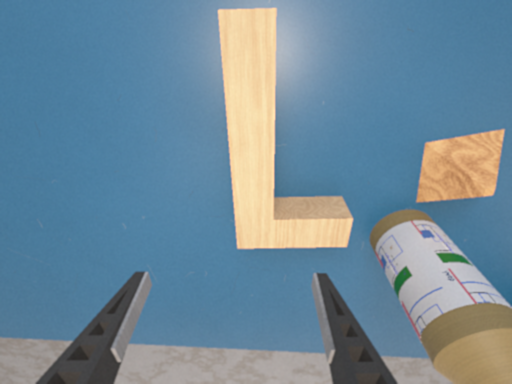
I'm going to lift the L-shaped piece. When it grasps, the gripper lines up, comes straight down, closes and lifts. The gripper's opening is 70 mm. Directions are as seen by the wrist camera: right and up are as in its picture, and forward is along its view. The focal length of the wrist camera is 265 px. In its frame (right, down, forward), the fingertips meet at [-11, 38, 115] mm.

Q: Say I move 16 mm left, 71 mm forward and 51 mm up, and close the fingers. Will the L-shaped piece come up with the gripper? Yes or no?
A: No

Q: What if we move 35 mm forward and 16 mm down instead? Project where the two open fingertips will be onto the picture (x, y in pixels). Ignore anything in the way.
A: [175, 286] and [299, 287]

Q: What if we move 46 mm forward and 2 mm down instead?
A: [180, 256] and [296, 257]

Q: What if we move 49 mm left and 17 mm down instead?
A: [38, 316] and [200, 317]

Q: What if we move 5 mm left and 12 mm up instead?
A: [139, 250] and [301, 251]
